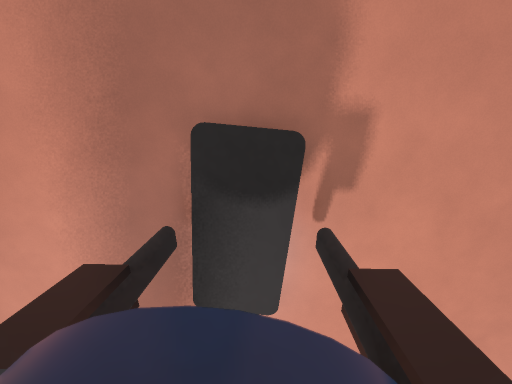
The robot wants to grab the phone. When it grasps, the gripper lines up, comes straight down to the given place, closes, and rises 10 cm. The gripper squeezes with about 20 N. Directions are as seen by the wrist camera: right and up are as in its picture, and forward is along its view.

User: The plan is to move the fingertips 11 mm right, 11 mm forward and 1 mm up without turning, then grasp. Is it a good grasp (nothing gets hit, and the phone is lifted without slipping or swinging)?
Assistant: No

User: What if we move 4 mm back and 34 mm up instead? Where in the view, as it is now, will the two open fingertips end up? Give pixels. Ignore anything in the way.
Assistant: [174, 184] and [317, 184]
